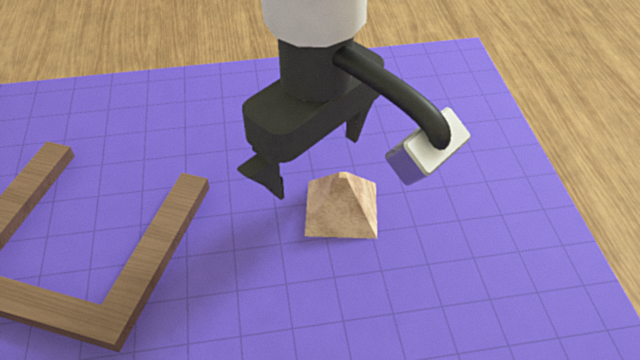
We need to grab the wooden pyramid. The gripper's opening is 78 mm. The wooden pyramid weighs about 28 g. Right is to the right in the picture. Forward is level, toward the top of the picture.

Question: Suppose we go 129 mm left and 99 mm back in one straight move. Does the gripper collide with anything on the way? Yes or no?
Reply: No
